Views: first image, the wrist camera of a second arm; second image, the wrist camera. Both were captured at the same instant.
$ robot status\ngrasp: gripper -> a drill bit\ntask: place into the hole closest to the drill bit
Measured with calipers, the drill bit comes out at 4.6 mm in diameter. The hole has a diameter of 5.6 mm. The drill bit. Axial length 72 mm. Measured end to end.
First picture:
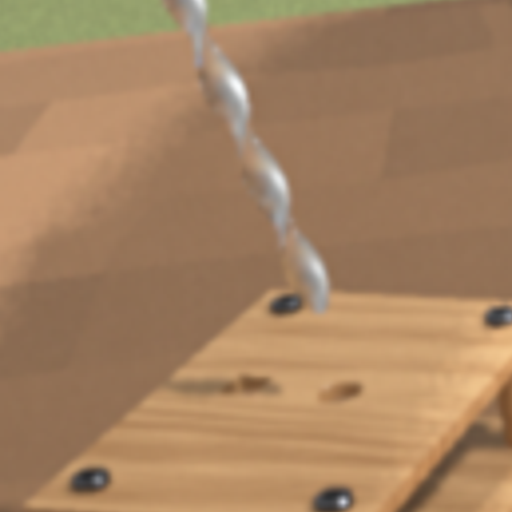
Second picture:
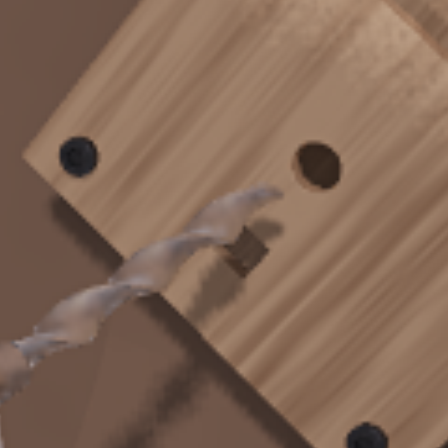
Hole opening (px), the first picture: (339, 391)
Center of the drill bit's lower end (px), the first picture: (320, 308)
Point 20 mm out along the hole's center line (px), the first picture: (304, 242)
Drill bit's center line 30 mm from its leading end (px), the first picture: (215, 72)
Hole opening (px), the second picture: (315, 168)
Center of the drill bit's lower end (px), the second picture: (265, 192)
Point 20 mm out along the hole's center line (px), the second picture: (235, 219)
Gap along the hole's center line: 11.0 mm
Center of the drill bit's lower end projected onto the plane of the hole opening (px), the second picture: (308, 165)
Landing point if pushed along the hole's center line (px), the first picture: (339, 388)

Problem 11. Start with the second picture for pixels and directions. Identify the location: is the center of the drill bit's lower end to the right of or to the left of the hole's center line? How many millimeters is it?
Left, 0.9 mm

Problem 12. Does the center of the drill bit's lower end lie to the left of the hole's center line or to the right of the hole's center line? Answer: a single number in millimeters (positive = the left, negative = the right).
0.9

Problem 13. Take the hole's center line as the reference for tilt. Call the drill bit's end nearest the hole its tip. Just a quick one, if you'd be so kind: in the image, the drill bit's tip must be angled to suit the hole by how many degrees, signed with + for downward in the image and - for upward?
+10°

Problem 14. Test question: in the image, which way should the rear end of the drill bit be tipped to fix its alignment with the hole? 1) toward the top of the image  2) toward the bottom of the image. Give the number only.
1

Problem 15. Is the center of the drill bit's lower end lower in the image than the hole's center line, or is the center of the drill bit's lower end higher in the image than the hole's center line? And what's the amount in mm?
Higher, 0.1 mm

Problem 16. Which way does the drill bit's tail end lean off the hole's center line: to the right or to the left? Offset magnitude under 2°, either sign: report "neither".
Left

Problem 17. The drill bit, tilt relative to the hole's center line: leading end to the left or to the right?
Right
